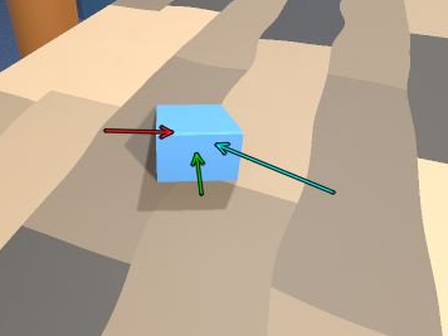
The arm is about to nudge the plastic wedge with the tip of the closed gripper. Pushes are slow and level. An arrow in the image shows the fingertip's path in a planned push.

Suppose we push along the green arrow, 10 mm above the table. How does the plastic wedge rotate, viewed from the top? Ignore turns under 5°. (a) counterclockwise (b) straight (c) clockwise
b
